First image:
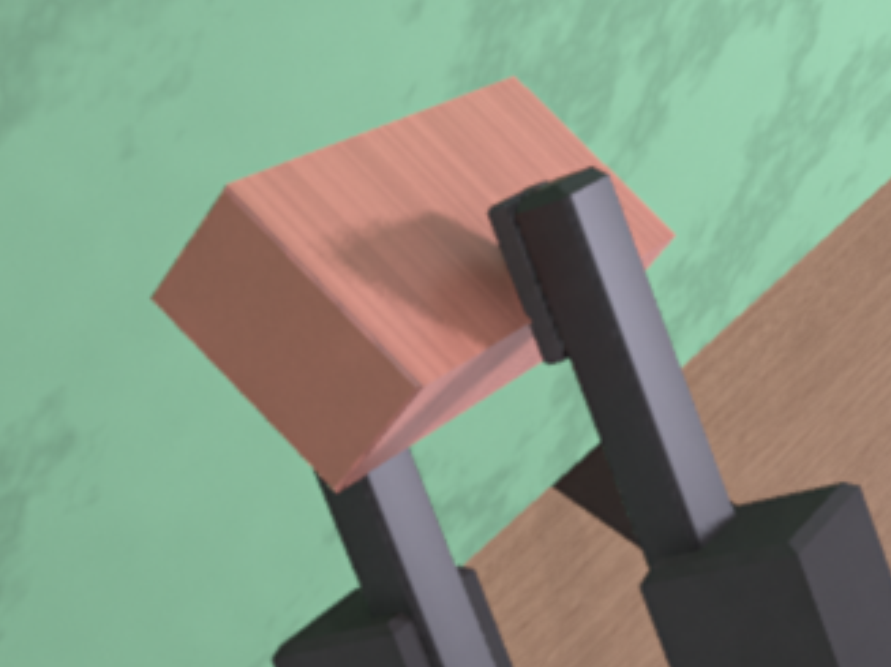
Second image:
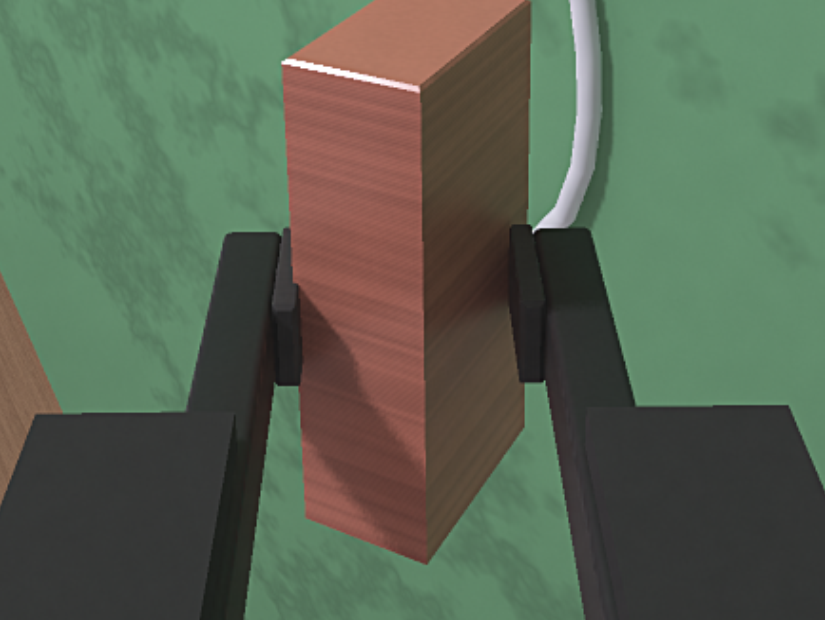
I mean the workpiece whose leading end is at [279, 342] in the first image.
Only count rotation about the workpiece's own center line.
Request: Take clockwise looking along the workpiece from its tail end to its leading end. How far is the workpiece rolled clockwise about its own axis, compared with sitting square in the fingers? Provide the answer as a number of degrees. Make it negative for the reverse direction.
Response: 28.7
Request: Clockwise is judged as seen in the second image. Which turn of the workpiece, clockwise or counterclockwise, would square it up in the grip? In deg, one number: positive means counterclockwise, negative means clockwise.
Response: 28.7
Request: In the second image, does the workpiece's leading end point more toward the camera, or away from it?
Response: away
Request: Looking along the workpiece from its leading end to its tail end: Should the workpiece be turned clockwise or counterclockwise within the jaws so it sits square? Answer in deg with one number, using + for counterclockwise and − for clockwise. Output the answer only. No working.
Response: -28.7
